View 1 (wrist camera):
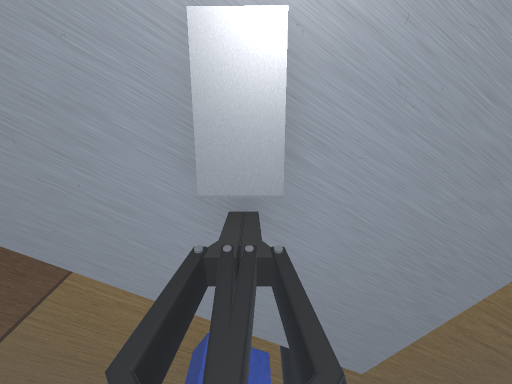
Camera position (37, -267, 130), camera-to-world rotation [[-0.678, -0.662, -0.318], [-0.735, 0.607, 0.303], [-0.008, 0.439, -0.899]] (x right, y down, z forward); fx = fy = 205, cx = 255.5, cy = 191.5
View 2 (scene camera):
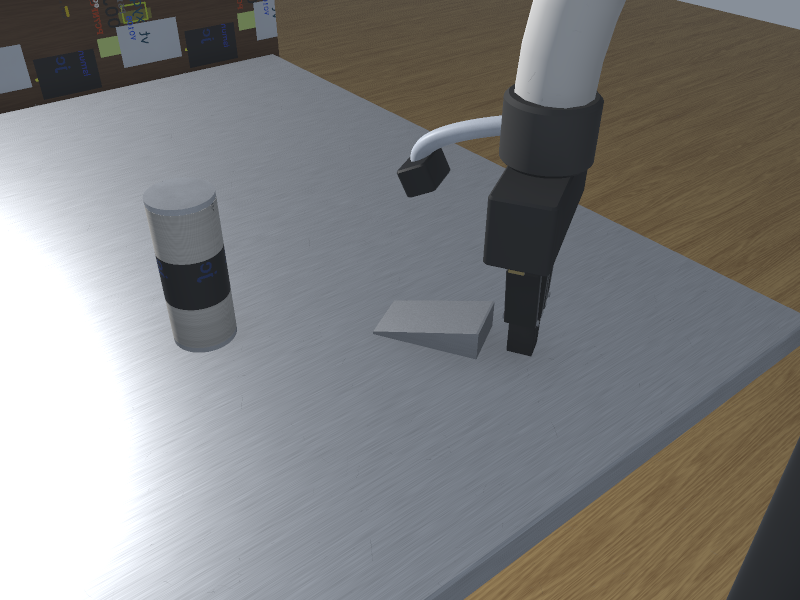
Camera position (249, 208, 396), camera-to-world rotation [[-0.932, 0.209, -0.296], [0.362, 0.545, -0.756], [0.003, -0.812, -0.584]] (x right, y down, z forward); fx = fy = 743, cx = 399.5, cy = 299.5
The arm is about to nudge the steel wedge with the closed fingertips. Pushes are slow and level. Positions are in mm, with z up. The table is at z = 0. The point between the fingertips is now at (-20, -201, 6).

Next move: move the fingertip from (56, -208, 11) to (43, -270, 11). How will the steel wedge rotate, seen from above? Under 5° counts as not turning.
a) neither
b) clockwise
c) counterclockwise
b
